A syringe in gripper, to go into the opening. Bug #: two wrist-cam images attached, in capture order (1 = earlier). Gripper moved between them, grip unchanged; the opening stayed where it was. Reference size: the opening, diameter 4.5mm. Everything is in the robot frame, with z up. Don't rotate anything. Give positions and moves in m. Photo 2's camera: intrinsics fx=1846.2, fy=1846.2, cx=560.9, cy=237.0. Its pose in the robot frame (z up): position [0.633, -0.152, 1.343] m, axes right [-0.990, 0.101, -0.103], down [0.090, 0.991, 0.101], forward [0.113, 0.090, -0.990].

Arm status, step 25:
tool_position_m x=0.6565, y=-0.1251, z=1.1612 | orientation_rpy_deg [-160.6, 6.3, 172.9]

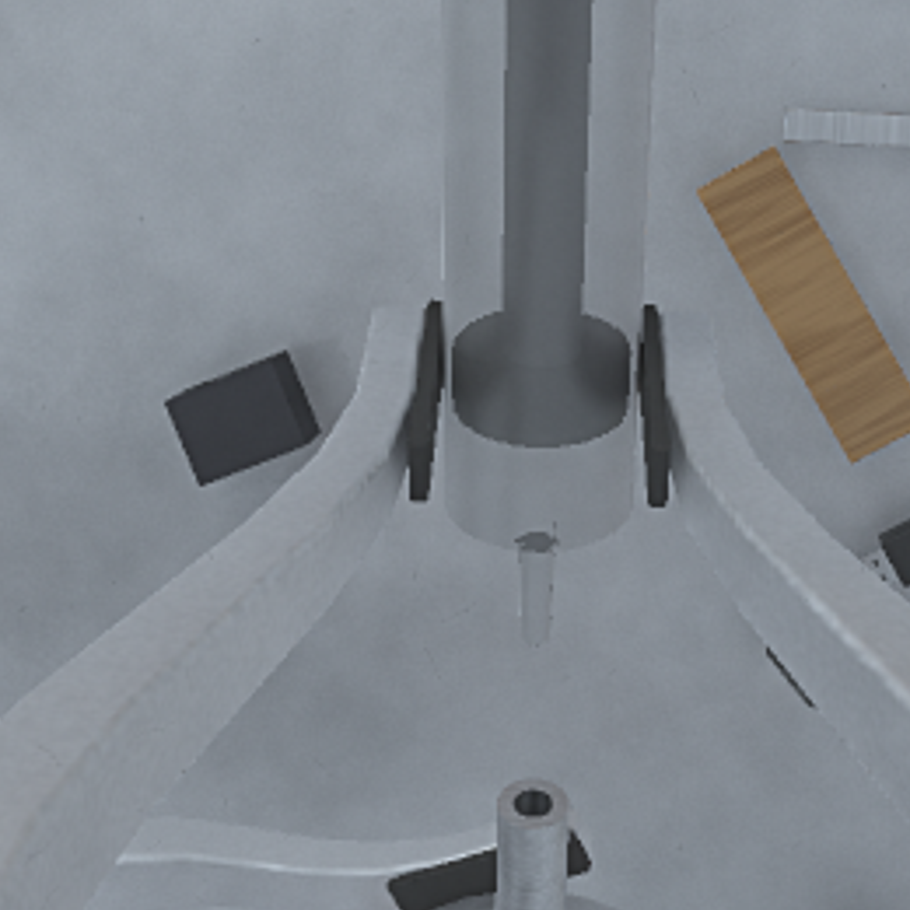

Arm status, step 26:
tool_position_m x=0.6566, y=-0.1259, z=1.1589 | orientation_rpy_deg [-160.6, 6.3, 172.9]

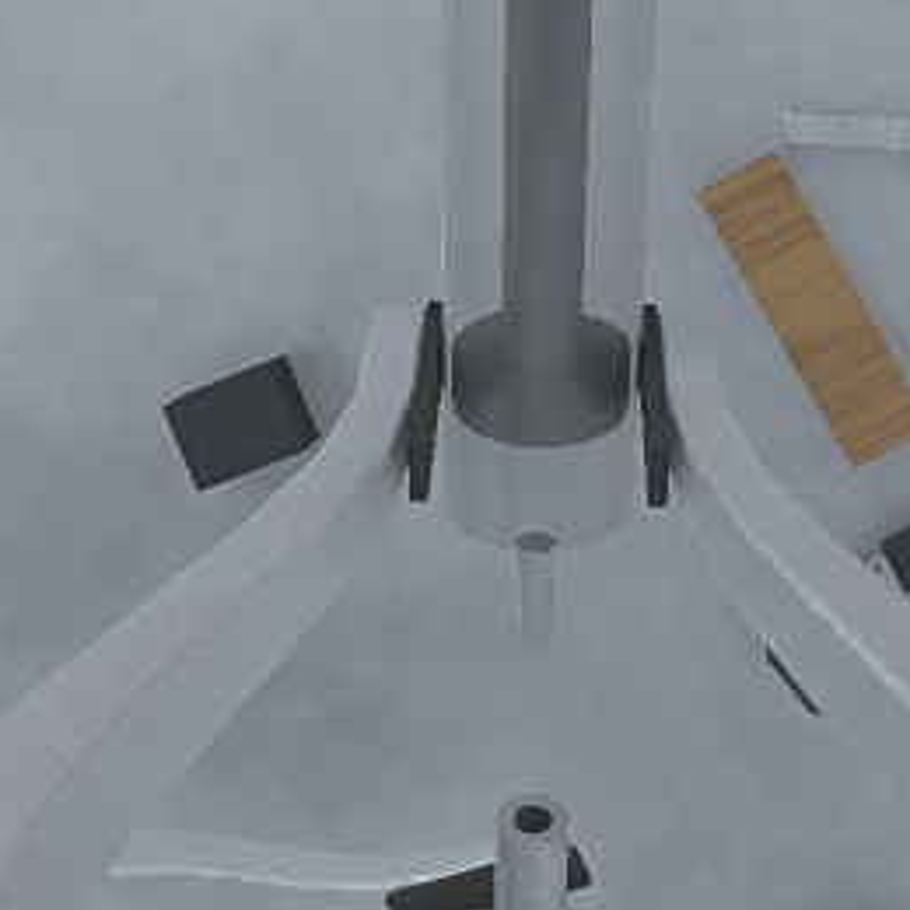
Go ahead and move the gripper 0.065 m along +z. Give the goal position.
x=0.6566, y=-0.1259, z=1.2239
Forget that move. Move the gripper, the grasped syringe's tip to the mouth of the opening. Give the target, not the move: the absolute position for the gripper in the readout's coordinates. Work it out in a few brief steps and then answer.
Now at x=0.6566, y=-0.1259, z=1.1589
Move by x=0.0034, y=0.0228, z=-0.0062
x: 0.6566 + 0.0034 = 0.6600
y: -0.1259 + 0.0228 = -0.1031
z: 1.1589 - 0.0062 = 1.1527
Answer: x=0.6600, y=-0.1031, z=1.1527
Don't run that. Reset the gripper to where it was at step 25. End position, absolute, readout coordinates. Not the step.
x=0.6565, y=-0.1251, z=1.1612
